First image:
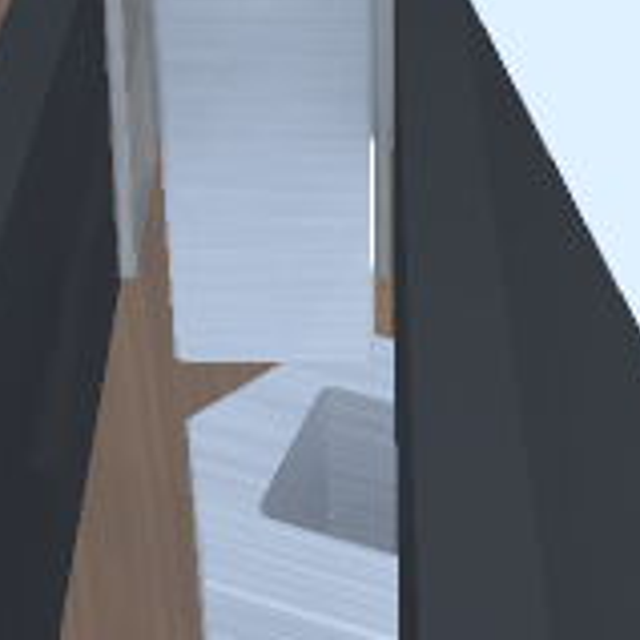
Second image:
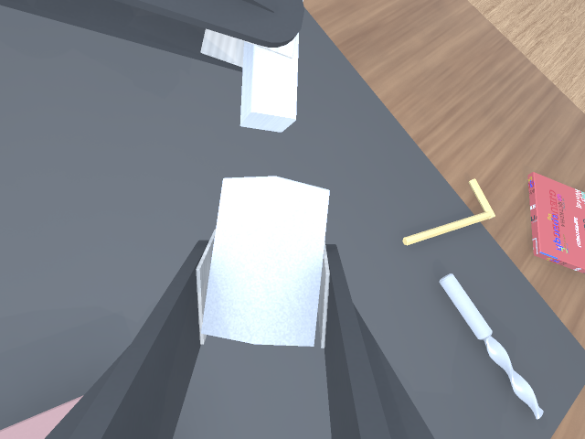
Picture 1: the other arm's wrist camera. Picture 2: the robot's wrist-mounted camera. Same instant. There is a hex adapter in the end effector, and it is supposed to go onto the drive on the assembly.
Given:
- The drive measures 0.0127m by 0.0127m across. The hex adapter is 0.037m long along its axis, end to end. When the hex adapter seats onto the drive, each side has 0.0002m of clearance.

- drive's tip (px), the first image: [278, 285]
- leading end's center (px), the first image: [374, 469]
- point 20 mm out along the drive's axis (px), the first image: [284, 488]
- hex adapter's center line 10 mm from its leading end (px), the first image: [376, 571]
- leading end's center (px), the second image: [277, 190]
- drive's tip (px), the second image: [267, 122]
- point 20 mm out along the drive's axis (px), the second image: [264, 194]
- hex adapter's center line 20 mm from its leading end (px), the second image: [267, 268]
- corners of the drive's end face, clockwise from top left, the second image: [251, 111], [297, 119], [281, 132], [239, 126]
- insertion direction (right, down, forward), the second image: [0.03, -0.99, 0.11]
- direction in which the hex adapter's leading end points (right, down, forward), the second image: [0.11, -0.98, 0.16]
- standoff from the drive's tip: 20 mm
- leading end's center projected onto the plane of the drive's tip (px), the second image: [280, 116]
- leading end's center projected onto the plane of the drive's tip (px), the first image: [375, 269]
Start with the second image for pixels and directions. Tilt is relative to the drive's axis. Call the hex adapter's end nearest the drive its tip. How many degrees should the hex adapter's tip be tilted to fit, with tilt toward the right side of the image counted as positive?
-5°
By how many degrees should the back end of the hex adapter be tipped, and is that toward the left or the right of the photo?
5°, toward the right.
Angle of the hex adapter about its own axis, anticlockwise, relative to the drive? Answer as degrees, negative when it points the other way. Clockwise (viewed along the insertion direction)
+21
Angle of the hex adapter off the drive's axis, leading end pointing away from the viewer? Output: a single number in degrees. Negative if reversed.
+3
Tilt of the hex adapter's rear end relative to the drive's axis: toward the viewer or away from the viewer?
toward
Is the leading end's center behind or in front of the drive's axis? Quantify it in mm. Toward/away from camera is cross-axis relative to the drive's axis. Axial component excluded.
6 mm in front
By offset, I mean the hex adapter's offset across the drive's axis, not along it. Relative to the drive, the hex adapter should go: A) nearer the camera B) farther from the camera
B
